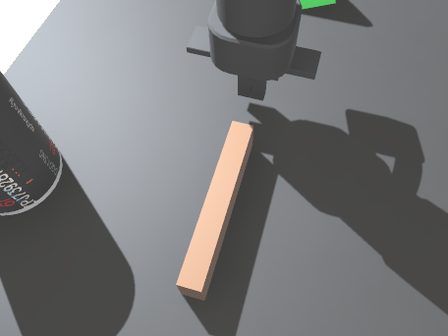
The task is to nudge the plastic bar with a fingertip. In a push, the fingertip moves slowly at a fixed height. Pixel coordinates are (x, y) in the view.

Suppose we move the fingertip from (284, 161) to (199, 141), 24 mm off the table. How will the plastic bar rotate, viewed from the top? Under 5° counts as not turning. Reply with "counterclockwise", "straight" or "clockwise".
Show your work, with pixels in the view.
In the view, it goes mostly left.
The center of mass is at (219, 205). Projected to the push's height, it's at (218, 200).
The push's line passes above the center of mass.
Pushing left, above the center of mass, turns it counterclockwise.
Answer: counterclockwise
